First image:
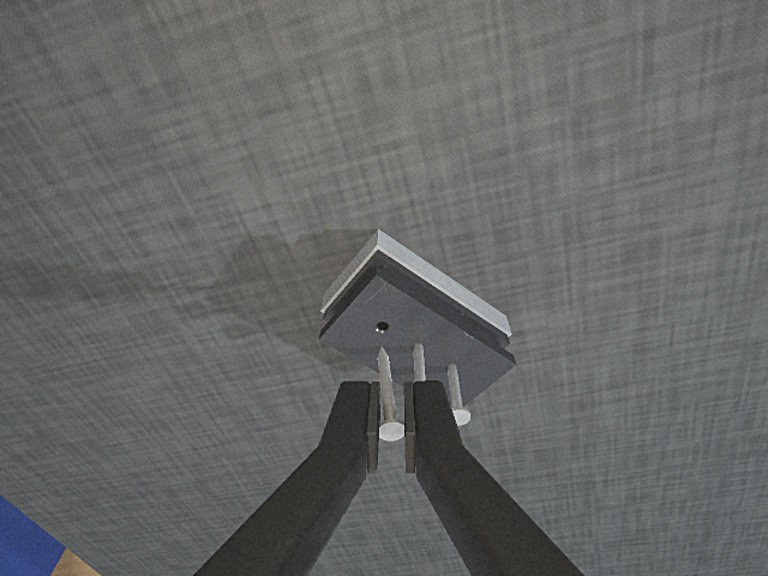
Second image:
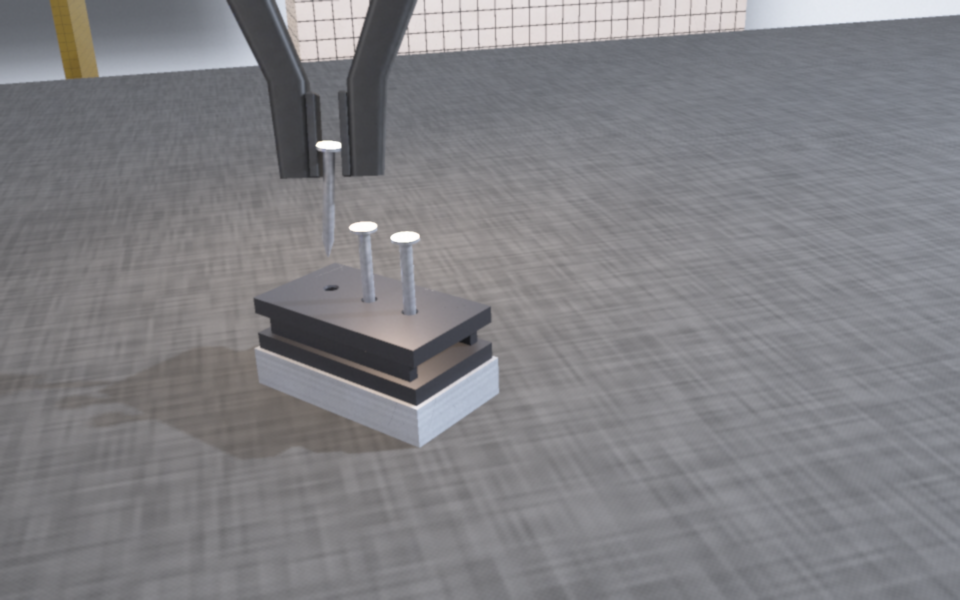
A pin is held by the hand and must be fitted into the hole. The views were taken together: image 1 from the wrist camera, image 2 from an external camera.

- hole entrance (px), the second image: (331, 288)
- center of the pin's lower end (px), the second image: (327, 256)
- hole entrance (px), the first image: (382, 327)
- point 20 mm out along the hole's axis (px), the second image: (324, 221)
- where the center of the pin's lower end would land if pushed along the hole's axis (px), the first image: (382, 327)
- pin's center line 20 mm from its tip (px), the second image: (328, 188)
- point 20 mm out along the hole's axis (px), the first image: (380, 371)
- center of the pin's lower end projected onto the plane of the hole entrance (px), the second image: (331, 287)
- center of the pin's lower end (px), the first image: (381, 347)
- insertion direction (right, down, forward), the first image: [0.02, -0.56, 0.83]
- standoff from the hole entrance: 10 mm
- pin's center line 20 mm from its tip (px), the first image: (387, 395)
